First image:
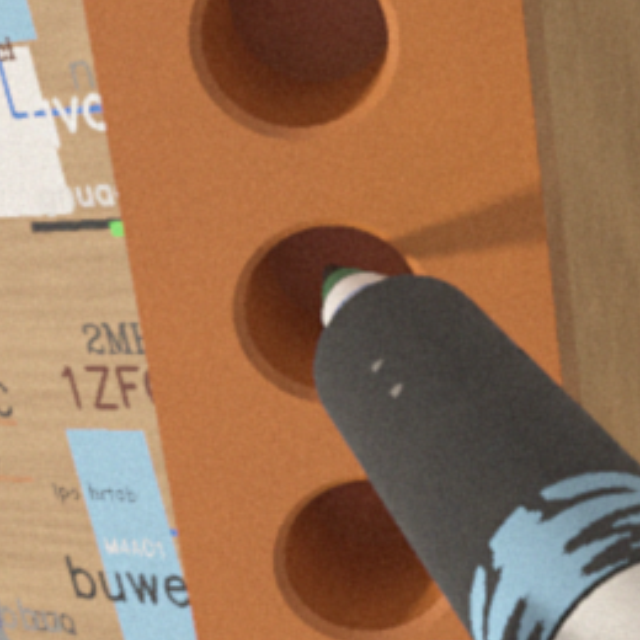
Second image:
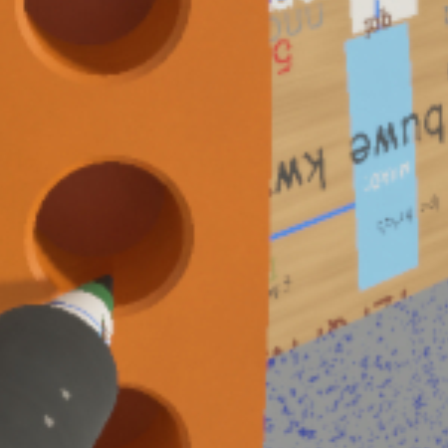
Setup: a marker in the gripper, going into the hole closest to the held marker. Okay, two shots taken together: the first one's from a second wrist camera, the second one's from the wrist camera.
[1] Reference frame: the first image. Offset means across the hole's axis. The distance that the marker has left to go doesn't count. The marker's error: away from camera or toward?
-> Toward the camera.

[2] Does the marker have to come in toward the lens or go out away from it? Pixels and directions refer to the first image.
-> out

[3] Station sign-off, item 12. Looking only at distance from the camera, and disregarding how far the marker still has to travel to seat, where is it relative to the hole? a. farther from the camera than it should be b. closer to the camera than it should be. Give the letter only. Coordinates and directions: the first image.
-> b

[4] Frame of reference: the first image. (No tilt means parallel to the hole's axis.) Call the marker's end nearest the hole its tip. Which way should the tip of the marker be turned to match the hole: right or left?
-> Right

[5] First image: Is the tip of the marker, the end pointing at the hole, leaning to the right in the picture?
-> No

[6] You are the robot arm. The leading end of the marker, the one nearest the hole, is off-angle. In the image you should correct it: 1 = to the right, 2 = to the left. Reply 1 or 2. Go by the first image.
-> 1

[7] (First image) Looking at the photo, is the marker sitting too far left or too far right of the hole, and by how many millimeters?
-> Too far left, 2 mm

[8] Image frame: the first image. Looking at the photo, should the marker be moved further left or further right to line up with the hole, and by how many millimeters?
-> Further right, 2 mm

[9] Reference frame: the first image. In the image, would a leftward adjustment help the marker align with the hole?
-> No

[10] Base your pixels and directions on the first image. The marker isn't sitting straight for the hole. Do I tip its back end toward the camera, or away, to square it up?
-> Away

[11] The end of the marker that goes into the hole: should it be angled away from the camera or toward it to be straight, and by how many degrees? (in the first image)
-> Toward the camera, 7.4°

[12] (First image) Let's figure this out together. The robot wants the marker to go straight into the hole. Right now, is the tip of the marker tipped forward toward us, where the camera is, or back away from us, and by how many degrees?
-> Back away from us, 7.4 degrees.
